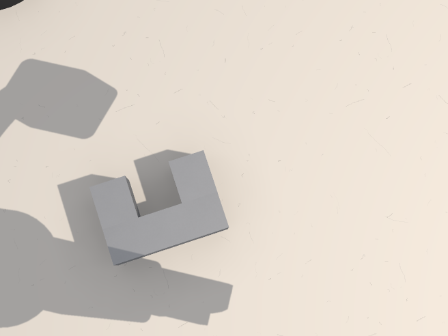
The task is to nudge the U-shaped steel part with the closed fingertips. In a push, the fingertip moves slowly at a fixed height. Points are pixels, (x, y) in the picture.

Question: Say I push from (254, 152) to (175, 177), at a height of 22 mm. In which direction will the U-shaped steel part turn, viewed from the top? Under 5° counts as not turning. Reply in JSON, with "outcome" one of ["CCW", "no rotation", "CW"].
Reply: {"outcome": "CCW"}
